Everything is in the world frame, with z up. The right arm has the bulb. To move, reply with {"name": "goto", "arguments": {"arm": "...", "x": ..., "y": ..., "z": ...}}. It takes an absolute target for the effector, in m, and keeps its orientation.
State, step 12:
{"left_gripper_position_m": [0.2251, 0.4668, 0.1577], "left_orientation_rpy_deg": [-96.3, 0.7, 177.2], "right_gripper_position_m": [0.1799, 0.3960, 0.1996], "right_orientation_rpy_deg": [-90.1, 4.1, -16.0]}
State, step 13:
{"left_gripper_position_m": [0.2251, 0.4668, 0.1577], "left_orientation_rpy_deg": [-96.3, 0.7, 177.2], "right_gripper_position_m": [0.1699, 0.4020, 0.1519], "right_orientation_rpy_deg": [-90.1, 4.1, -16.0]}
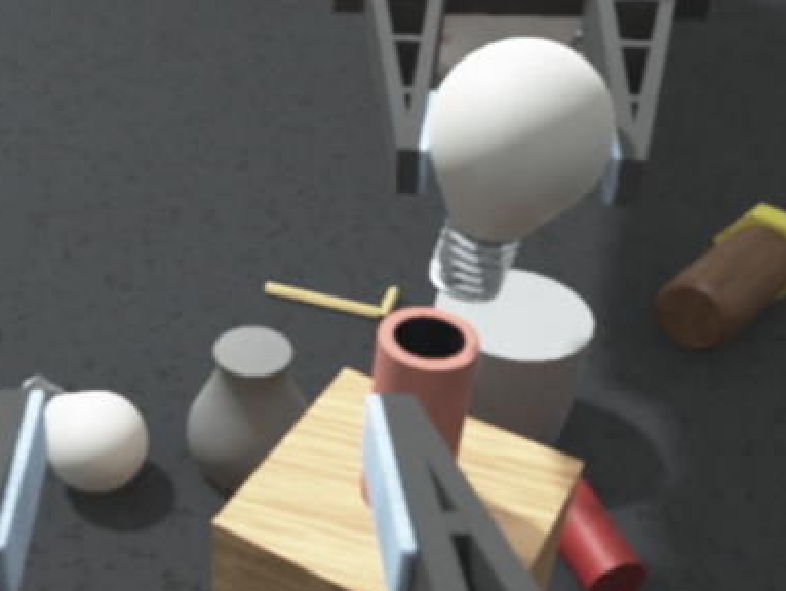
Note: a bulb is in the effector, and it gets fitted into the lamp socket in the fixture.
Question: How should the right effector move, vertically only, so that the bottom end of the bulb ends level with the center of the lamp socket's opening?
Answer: {"name": "goto", "arguments": {"arm": "right", "x": 0.1699, "y": 0.4020, "z": 0.1390}}
